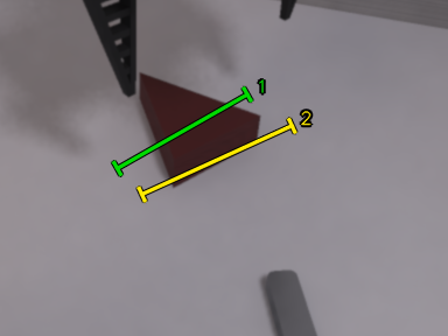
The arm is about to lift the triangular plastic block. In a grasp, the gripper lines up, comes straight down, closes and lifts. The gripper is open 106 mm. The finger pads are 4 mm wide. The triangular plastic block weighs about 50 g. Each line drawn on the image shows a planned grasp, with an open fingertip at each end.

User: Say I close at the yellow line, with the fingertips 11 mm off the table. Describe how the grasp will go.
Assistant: The fingers miss it, and close on air.
